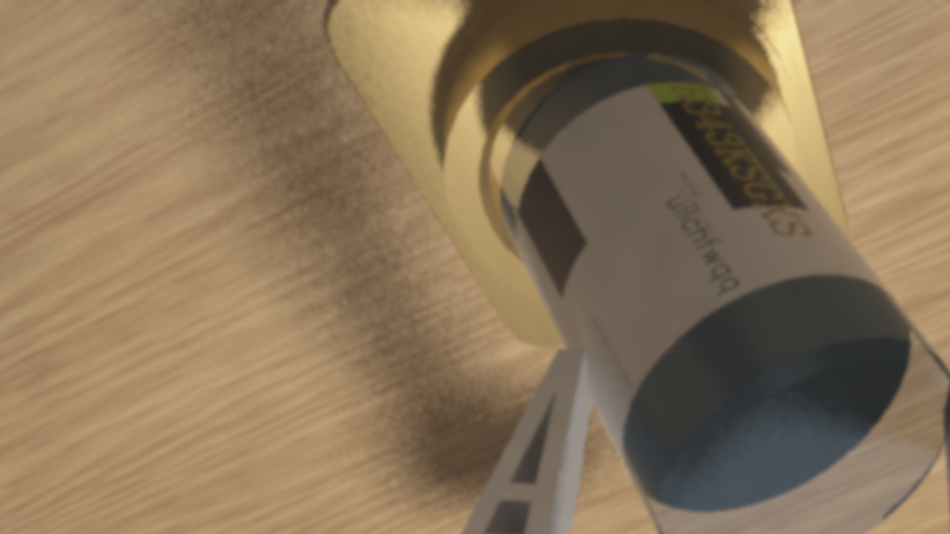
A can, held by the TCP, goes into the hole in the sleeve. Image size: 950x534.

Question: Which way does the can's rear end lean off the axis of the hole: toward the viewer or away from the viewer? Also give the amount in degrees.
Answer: 1 deg away

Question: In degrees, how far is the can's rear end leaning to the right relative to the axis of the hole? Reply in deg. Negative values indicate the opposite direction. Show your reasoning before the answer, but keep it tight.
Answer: Leading end at (626, 172)
50 mm back along its center line: (746, 364)
If it were straight, that would be at (659, 382)
The difference has a component of 89.0 px to the right
At about 6.88 px/mm, that's 89.0 / 6.88 = 12.9 mm
Its rear end leans asin(12.9 / 50) = 15° that way, so its leading end points to the left
So: 15

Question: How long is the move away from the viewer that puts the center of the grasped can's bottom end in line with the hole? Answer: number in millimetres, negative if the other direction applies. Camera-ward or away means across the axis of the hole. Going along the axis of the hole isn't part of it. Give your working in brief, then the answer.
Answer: Leading end at (626, 172), hole at (625, 185)
Gap along the axis ≈ 12.1 mm
Pushed straight in, it lands at (619, 131)
Its miss has a component of 54.2 px toward the viewer
Scale that way ≈ 4.73 px/mm
Offset = 54.2 / 4.73 = 11.5 mm
So: 11.5
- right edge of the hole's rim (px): (754, 166)
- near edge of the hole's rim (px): (605, 64)
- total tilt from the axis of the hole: 15 deg
